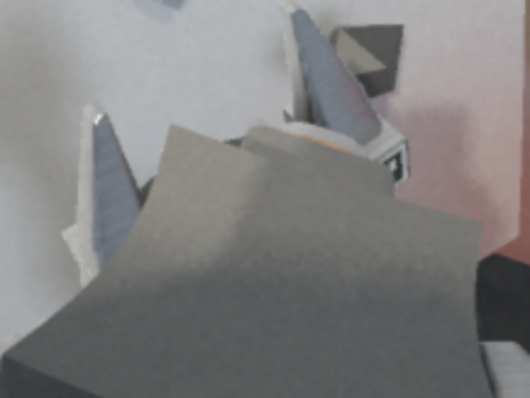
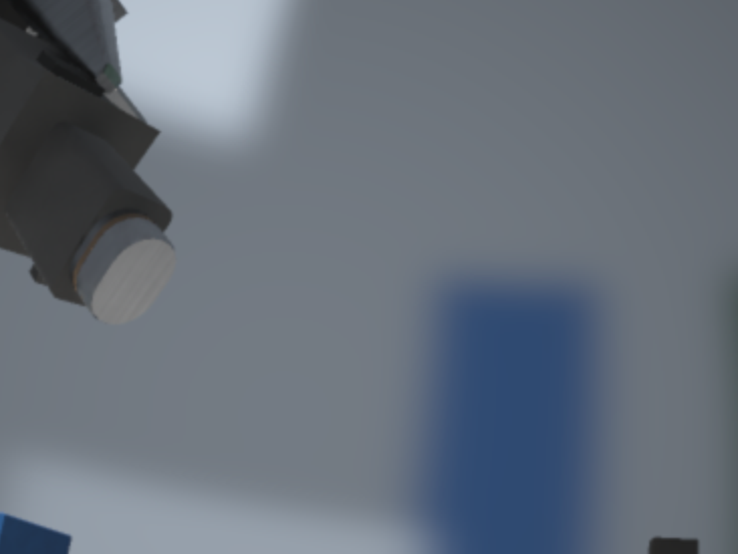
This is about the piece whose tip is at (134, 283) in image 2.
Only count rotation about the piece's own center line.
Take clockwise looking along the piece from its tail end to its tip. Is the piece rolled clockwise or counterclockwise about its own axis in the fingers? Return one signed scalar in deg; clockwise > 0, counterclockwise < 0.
19
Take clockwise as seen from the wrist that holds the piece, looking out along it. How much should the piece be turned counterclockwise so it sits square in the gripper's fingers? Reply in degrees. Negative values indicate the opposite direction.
19
